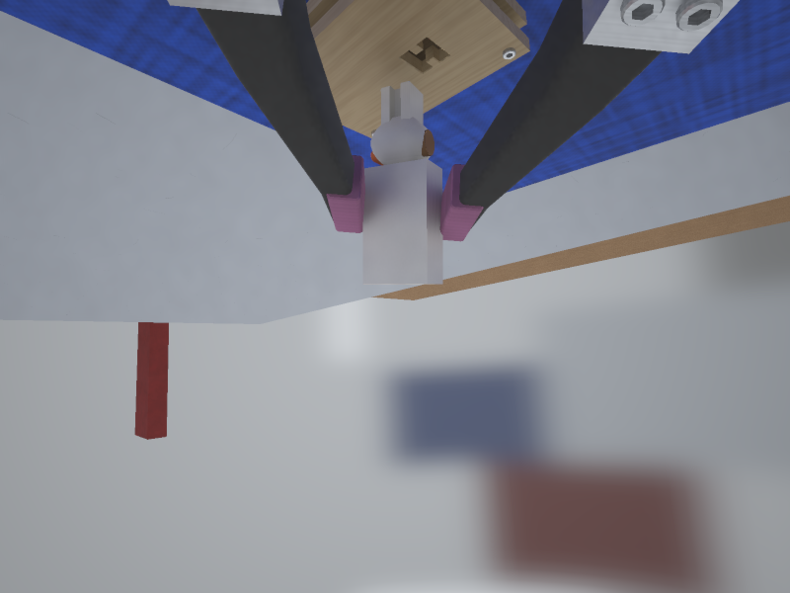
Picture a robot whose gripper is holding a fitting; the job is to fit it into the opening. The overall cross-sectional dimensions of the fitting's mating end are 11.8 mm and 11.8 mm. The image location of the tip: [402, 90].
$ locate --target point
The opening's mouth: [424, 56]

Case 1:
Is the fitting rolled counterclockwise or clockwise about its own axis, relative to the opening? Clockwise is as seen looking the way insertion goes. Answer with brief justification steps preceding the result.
Across its tip, its midline runs from [389, 93] to [416, 87]
Matched to the opening, that would run from [391, 95] to [413, 85]
So it's rolled about 16° clockwise
=> Clockwise
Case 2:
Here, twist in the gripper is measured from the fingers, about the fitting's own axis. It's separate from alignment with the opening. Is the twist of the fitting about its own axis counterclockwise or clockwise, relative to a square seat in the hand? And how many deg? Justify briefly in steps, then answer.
Across its tip, its midline runs from [389, 93] to [416, 87]
Square in the fingers, that would run from [387, 90] to [417, 90]
So it's rolled about 29° counterclockwise
=> 29° counterclockwise
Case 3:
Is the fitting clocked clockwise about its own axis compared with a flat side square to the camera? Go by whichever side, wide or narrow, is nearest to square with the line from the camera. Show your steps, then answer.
Across its tip, its midline runs from [389, 93] to [416, 87]
Square to the camera, that would run from [387, 90] to [417, 90]
So it's rolled about 27° counterclockwise
=> No
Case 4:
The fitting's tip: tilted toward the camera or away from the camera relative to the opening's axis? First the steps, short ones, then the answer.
If it were straight, the fitting would be seen about 56° from end-on
It's seen about 65° from end-on
Its rear end leans 65 - 56 = 9° away from the camera, so its tip points toward the camera
=> Toward
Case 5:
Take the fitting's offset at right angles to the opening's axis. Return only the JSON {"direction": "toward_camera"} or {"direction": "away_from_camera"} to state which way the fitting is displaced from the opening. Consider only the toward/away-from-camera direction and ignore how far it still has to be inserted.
{"direction": "away_from_camera"}
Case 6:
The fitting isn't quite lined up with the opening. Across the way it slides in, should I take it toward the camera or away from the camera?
toward
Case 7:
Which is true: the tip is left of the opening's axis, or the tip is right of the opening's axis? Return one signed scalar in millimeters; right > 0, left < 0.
-9.1
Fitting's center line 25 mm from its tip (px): [402, 157]
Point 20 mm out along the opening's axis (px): [428, 107]
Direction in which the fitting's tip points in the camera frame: [0.00, -1.00, -0.01]
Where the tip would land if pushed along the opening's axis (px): [401, 72]
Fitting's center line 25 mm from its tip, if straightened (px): [406, 153]
